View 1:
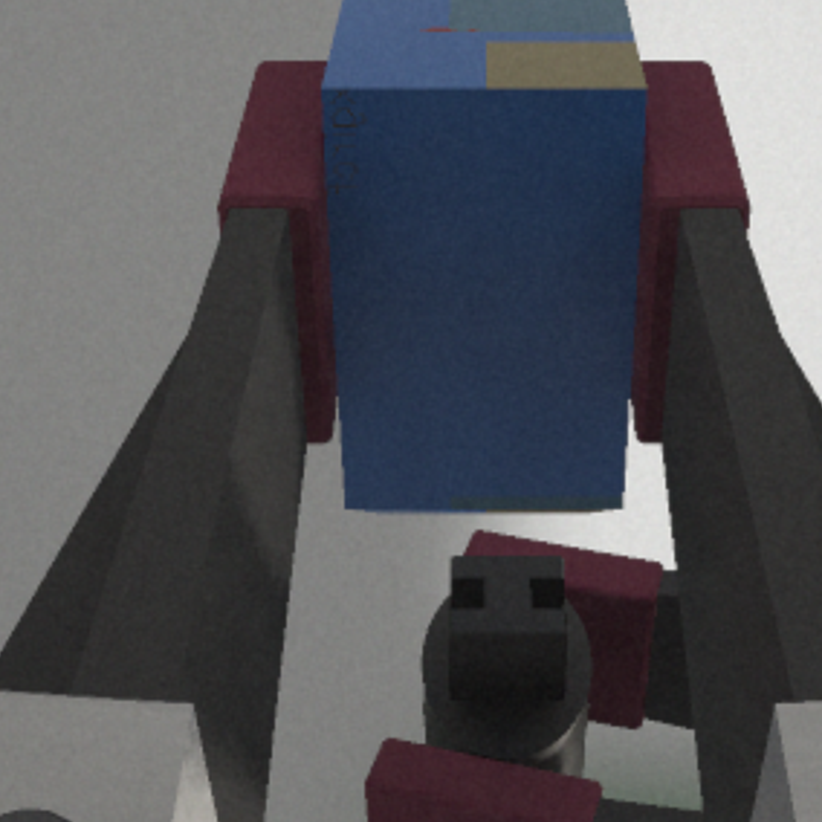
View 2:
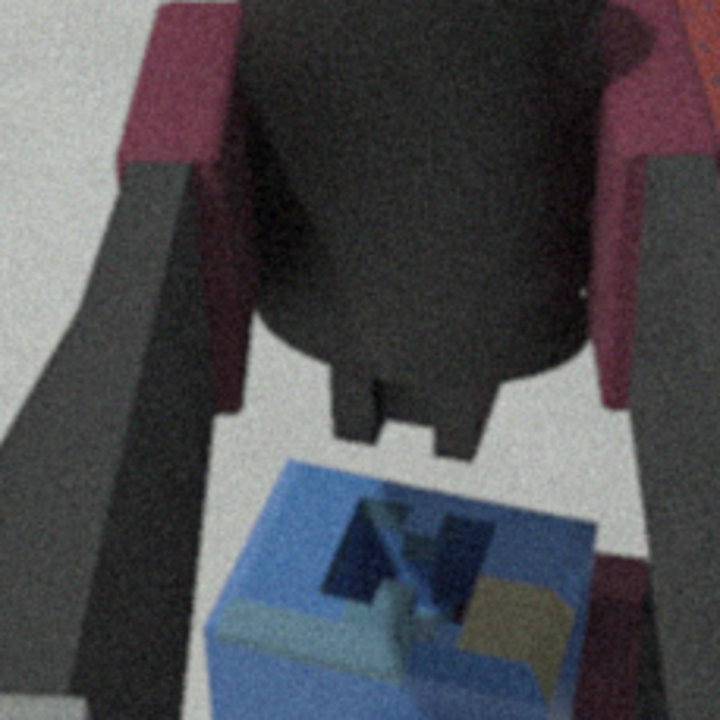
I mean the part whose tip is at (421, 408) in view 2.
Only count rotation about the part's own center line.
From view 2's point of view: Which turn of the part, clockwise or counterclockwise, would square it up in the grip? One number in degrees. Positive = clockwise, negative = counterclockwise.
-15

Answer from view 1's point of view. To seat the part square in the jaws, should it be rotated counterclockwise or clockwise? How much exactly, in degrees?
15° clockwise

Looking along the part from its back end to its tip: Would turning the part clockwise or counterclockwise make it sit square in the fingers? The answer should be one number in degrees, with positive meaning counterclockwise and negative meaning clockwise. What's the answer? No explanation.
15

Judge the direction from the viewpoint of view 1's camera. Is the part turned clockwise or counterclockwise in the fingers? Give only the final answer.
Counterclockwise
